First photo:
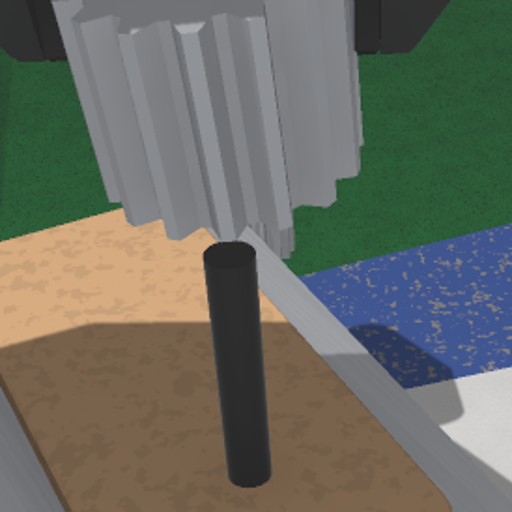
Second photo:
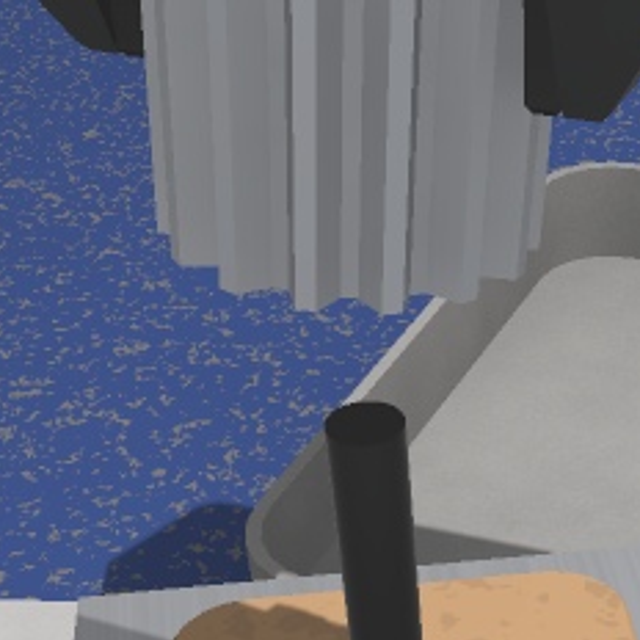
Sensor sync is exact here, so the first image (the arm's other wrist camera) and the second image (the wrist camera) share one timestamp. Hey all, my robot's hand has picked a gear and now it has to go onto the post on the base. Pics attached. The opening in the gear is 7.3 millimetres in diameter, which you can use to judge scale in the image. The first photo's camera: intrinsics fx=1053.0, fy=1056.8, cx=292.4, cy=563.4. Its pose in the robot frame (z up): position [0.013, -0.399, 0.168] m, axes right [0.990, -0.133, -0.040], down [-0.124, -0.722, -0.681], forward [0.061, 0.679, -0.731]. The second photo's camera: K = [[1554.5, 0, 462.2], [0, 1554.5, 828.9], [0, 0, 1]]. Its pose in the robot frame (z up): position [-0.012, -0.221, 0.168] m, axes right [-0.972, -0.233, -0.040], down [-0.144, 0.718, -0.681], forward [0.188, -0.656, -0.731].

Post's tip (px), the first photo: x=229, y=254
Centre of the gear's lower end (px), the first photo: x=233, y=162
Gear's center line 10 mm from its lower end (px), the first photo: x=214, y=52
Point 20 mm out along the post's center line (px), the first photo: x=209, y=45
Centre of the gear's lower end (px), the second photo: x=350, y=228
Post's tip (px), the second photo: x=364, y=423
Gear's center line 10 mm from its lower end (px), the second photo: x=352, y=55
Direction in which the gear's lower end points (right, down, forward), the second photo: [-0.06, 0.72, 0.69]
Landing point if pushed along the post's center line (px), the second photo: x=366, y=390
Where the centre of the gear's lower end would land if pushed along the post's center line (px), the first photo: x=243, y=273
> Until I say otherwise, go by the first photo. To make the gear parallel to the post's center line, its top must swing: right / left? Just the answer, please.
Right
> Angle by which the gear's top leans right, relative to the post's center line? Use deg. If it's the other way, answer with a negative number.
-5
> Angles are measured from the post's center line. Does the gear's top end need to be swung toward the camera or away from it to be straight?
The top end needs to be swung away from the camera.
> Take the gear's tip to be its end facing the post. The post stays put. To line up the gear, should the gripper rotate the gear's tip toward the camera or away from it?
Rotate the tip 5° toward the camera.
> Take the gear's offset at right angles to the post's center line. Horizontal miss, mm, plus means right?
1.2 mm
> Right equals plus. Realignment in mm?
-1.2 mm
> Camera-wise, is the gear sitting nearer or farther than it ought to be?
nearer
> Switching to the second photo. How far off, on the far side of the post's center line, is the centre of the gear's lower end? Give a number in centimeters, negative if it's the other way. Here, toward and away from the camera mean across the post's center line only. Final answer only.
0.39
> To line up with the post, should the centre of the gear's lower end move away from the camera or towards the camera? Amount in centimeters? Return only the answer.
Towards, 0.39 cm
